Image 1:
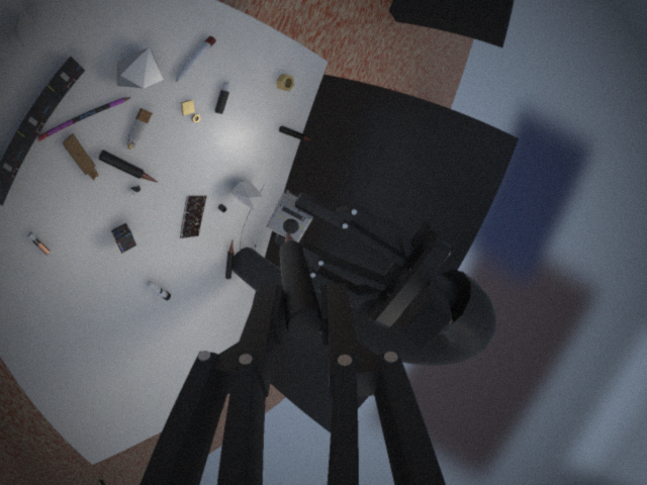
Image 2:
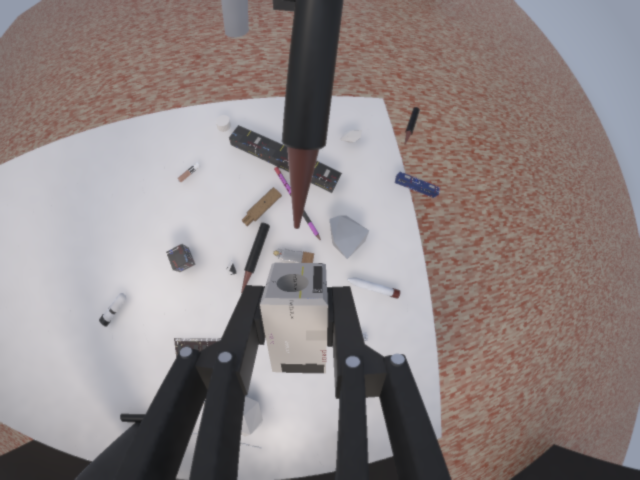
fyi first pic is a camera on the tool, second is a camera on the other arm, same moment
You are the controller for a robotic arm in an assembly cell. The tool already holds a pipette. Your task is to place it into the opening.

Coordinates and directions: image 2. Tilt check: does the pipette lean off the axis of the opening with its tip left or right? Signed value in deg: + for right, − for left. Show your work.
Tip at (296, 227)
50 mm back along its center line: (308, 97)
If it were straight, that would be at (293, 97)
The difference has a component of 13.9 px right
At about 2.91 px/mm, that's 13.9 / 2.91 = 4.8 mm
Its back end leans asin(4.8 / 50) = 6° that way, so its tip points left
Answer: -6
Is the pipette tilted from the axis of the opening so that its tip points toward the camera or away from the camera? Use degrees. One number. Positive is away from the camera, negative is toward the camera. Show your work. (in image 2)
If it were straight, the pipette would be seen about 67° from end-on
It's seen about 61° from end-on
Its back end leans 67 - 61 = 6° toward the camera, so its tip points away from the camera
Answer: +6
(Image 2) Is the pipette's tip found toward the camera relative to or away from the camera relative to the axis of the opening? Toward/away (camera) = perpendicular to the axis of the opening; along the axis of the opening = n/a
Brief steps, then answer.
Image 2: tip at (296, 227), opening at (292, 282)
Image 1: tip at (288, 234), opening at (290, 226)
Let g be the gap along the axis, d the offset away from image 2's camera, and s the offset to the right in image 2
s ≈ 2.8 mm
In image 2 it looks 21.6 mm out along the axis: 0.82 g + 0.57 d - 0.01 s = 21.6
In image 1 it looks -0.8 mm across the axis (right is positive): -0.98 d + 0.19 s = -0.8
Solving: g = 25.4 mm, d = 1.4 mm
Answer: Away
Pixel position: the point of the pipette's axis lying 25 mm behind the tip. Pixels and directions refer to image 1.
(290, 246)
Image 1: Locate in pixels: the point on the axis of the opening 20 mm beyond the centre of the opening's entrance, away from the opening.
(289, 235)
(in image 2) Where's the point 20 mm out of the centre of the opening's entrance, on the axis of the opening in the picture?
(290, 241)
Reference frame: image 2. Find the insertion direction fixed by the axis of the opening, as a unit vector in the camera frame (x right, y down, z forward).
[0.00, 0.91, 0.41]
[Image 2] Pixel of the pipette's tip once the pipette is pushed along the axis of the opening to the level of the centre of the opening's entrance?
(298, 280)
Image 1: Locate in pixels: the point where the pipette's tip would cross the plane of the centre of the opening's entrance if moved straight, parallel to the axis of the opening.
(290, 222)
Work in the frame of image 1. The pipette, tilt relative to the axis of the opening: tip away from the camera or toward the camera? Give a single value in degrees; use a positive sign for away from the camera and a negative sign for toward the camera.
+4
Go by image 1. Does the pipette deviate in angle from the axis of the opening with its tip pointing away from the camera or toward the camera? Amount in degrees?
4° away
